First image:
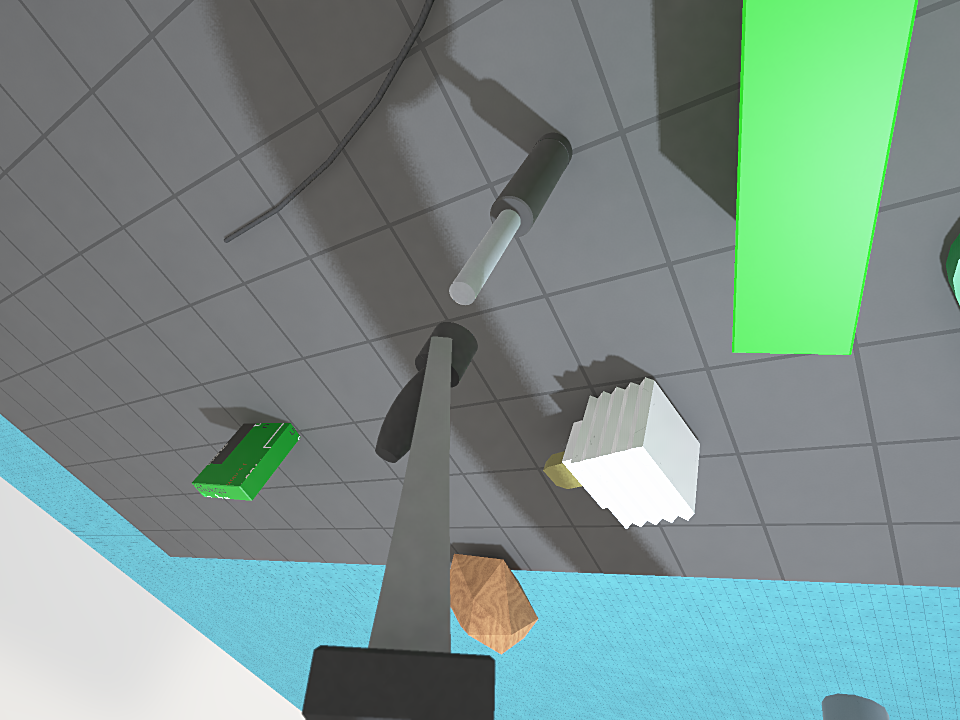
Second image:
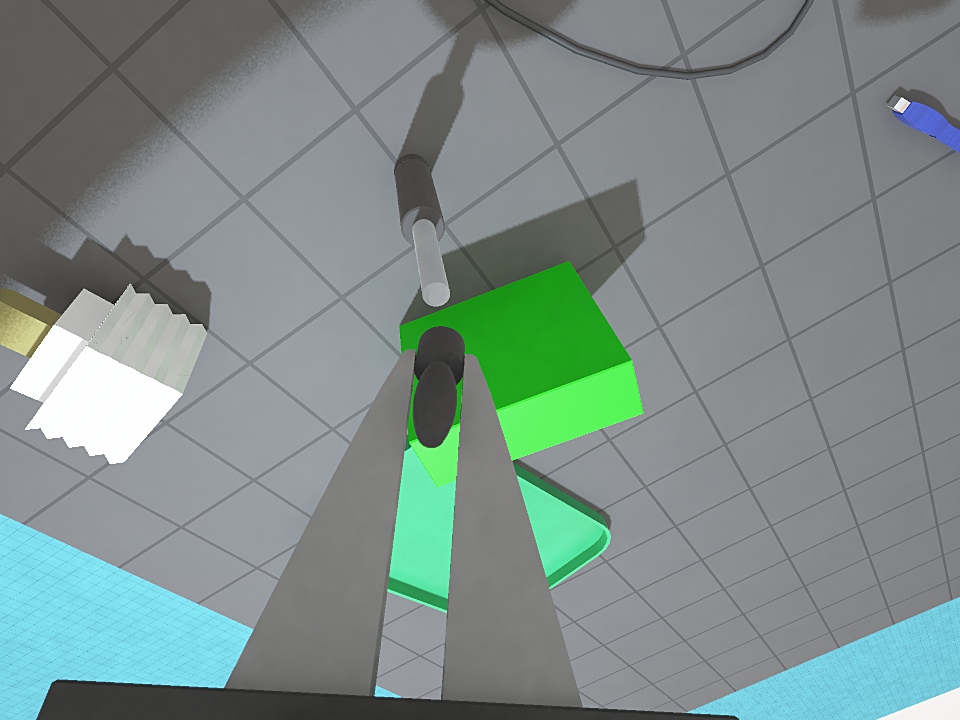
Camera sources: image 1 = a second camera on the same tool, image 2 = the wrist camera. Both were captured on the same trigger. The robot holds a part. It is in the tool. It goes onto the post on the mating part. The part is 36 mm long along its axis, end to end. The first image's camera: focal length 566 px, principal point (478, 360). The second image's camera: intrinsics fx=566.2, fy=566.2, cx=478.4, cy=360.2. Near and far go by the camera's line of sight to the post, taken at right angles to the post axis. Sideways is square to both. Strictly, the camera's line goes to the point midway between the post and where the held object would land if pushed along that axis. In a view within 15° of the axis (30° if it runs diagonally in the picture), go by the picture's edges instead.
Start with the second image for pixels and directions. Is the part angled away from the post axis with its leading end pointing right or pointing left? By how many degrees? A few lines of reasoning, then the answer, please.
Leading end at (441, 345)
30 mm back along its center line: (433, 419)
If it were straight, that would be at (456, 424)
The difference has a component of 21.6 px left
At about 4.7 px/mm, that's 21.6 / 4.7 = 4.6 mm
Its rear end leans asin(4.6 / 30) = 9° that way, so its leading end points right
Final answer: 9° right
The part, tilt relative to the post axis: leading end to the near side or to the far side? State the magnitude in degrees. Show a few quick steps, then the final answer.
Leading end at (441, 345)
30 mm back along its center line: (433, 419)
If it were straight, that would be at (456, 424)
The difference has a component of 8.5 px to the near side
At about 3.46 px/mm, that's 8.5 / 3.46 = 2.5 mm
Its rear end leans asin(2.5 / 30) = 5° that way, so its leading end points to the far side
Final answer: 5° to the far side
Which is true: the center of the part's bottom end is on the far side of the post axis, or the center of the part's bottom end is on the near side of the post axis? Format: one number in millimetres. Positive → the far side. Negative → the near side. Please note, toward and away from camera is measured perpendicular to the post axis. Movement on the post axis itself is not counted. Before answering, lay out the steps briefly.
The second image: leading end at (441, 345), post at (436, 297)
The first image: leading end at (456, 338), post at (460, 296)
Let g be the gap along the axis, d the offset away from the second image's camera, and s the offset to the right in the second image
s ≈ -1.1 mm
In the second image it looks 12.4 mm out along the axis: 0.5 g + 0.86 d + 0.01 s = 12.4
In the first image it looks 9.2 mm out along the axis: 0.65 g - 0.38 d - 0.66 s = 9.2
Solving: g = 16.0 mm, d = 5.1 mm
Final answer: 5.1
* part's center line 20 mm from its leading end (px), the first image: (420, 398)
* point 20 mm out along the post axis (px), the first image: (431, 341)
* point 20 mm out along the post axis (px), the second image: (444, 337)
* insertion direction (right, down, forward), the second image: [-0.16, -0.59, 0.79]
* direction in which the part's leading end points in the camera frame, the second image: [0.01, -0.54, 0.84]
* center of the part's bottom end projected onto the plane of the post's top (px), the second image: (435, 313)
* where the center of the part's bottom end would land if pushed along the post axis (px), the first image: (477, 303)
